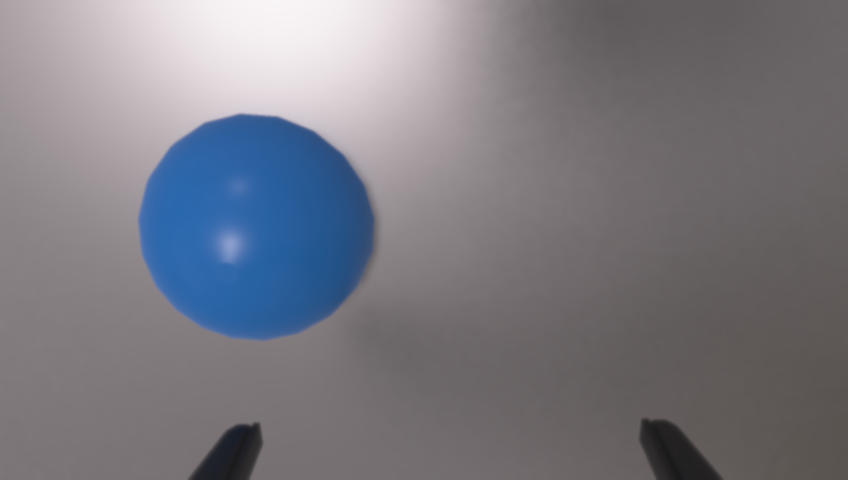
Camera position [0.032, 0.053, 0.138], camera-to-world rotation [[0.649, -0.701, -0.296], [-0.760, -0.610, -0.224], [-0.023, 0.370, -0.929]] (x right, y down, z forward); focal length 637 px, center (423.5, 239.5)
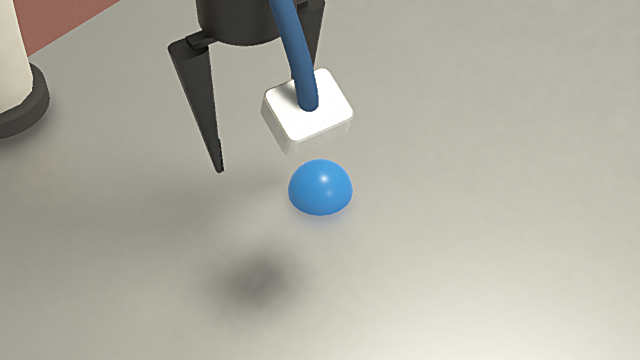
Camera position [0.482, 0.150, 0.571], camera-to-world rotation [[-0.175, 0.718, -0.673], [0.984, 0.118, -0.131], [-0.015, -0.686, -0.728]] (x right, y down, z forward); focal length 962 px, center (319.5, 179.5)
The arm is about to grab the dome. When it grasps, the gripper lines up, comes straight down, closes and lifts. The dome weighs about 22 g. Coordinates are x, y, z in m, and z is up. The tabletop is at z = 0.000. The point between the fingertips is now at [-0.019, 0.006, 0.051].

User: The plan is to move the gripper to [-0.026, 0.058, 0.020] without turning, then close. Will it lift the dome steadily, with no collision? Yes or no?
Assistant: No

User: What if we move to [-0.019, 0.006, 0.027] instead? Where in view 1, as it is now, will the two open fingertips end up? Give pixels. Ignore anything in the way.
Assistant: [292, 355] and [604, 351]
